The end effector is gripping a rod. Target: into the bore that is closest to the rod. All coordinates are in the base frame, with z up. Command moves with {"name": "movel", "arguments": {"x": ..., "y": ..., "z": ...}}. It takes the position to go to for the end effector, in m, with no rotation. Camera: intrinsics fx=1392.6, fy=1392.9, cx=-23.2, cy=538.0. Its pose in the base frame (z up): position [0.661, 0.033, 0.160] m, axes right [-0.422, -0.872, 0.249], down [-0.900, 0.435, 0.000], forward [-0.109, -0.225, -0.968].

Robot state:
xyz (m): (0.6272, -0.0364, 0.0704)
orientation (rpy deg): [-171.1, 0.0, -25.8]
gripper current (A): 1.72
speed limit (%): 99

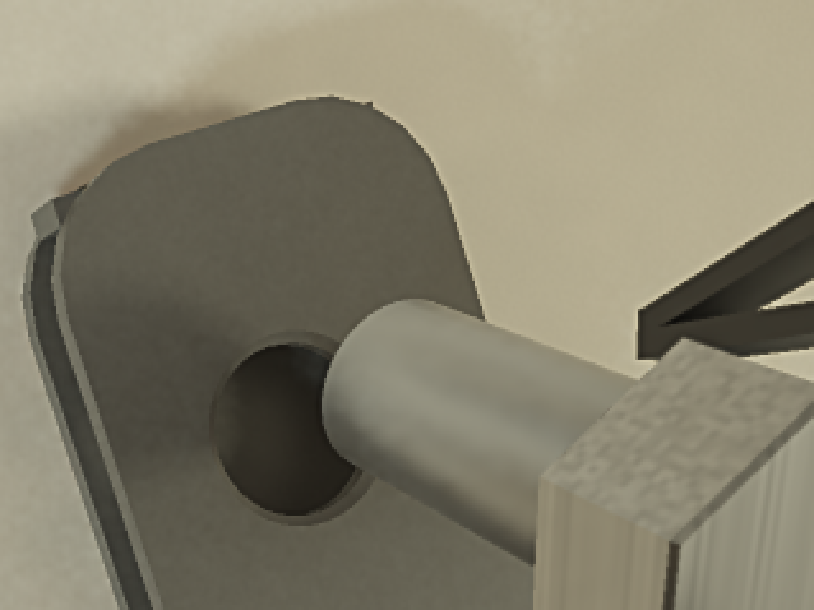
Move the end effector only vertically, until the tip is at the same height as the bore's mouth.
{"name": "movel", "arguments": {"x": 0.6272, "y": -0.0364, "z": 0.0586}}
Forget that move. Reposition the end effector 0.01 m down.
{"name": "movel", "arguments": {"x": 0.6272, "y": -0.0364, "z": 0.0604}}
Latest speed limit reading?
99%
